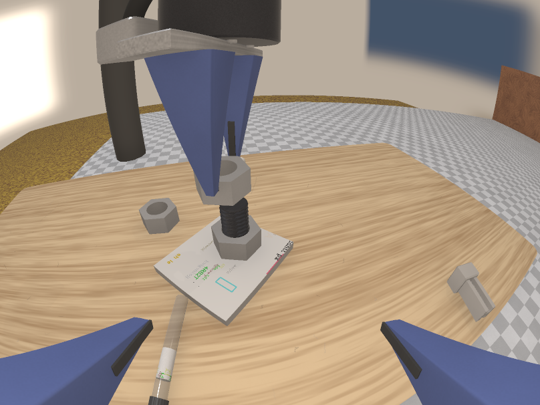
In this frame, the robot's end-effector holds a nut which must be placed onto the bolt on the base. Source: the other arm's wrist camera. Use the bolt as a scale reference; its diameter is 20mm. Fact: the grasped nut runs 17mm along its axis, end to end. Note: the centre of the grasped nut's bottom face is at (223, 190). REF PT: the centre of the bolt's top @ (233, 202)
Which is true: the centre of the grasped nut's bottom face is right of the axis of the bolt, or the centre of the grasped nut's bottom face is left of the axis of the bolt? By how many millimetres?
left, 5.9 mm
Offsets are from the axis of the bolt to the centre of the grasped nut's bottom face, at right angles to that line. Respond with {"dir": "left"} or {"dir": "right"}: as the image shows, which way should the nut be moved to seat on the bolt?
{"dir": "right"}
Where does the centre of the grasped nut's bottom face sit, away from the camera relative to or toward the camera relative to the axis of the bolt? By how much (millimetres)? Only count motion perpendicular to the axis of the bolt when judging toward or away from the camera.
away, 1.7 mm
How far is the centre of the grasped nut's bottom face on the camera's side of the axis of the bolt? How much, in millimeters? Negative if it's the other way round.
-1.7
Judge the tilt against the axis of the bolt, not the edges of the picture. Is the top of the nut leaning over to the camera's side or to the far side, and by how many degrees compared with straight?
To the camera's side, 3 degrees.
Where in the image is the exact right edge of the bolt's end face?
(246, 201)
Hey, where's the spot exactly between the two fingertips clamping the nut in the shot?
(224, 177)
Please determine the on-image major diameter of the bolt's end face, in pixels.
27 px
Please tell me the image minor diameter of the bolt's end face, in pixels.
15 px
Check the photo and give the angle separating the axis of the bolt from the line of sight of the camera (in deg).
56 degrees
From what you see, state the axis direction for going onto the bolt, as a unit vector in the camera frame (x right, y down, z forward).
[-0.01, 0.87, 0.49]
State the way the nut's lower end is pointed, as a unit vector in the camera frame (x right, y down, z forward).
[0.00, 0.85, 0.53]
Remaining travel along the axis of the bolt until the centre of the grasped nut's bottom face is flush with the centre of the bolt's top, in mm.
9.1 mm
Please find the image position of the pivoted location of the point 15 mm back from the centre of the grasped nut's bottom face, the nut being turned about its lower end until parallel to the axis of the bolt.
(221, 169)
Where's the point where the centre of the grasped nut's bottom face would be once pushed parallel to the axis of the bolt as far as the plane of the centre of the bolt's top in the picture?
(224, 201)
